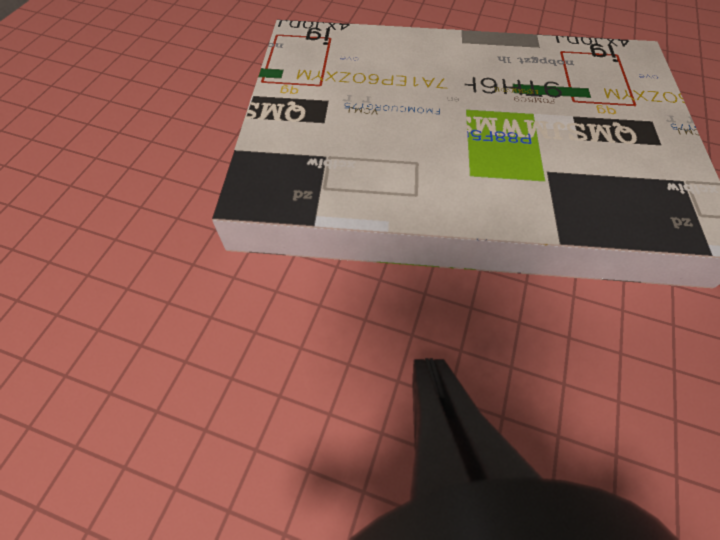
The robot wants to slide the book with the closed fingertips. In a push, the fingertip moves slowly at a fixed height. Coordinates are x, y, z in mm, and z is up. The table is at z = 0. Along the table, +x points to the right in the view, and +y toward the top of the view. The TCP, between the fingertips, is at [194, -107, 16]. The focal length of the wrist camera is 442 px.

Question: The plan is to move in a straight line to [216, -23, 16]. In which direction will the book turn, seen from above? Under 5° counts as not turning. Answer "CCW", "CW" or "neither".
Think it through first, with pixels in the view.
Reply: The push goes from [428, 370] to [464, 167].
In the view, it goes mostly up.
The center of mass is at [464, 135]. Projected to the push's height, it's at [467, 125].
The push's line passes through the center of mass.
Pushing up, through the center of mass, slides it with almost no turn.
Answer: neither

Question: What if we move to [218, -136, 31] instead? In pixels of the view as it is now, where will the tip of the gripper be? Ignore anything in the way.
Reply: [544, 469]

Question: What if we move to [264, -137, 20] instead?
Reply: [707, 478]

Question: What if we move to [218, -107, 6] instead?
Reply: [497, 381]

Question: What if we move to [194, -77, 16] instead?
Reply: [421, 285]

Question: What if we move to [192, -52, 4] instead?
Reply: [406, 242]
